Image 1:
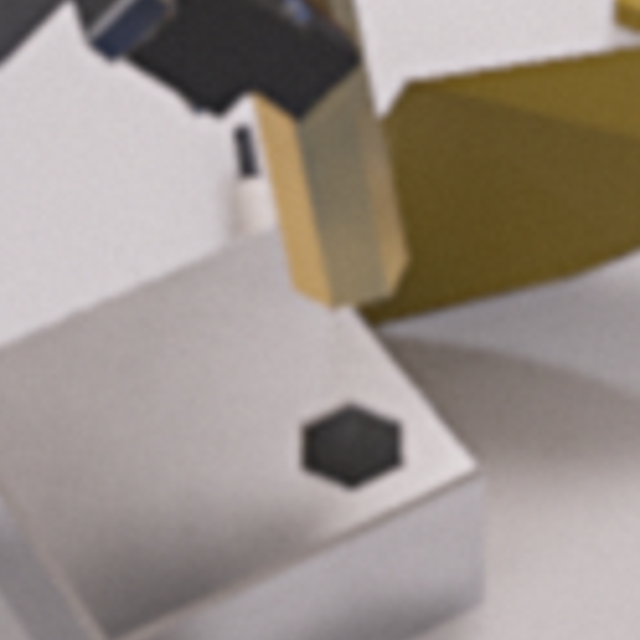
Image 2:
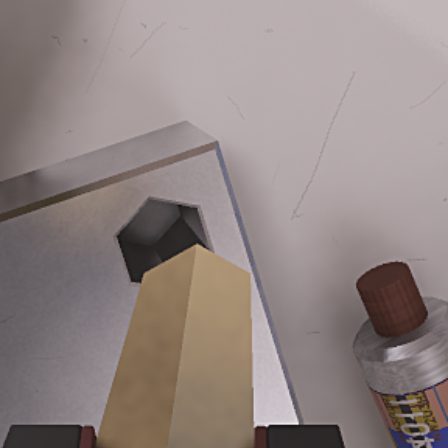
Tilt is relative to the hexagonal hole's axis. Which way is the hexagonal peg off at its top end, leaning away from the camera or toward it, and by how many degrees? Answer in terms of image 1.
Away from the camera, 12.1°
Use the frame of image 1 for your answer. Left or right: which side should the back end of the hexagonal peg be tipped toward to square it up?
Right
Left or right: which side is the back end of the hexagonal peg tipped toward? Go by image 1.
Left
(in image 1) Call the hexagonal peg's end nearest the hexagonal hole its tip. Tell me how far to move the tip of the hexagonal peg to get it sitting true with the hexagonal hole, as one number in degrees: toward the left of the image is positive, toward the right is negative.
7.3°
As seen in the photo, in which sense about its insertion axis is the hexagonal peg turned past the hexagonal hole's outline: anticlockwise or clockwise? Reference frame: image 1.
clockwise
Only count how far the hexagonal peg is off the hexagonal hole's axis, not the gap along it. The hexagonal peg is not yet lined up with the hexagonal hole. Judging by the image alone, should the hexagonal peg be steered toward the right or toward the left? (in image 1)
Toward the left
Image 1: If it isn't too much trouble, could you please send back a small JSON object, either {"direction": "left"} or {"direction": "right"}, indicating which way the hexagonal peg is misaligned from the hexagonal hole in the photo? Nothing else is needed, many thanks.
{"direction": "right"}
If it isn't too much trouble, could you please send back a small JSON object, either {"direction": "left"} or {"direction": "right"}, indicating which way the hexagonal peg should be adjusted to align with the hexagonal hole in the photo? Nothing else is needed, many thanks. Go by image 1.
{"direction": "left"}
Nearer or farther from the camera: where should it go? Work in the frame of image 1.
nearer
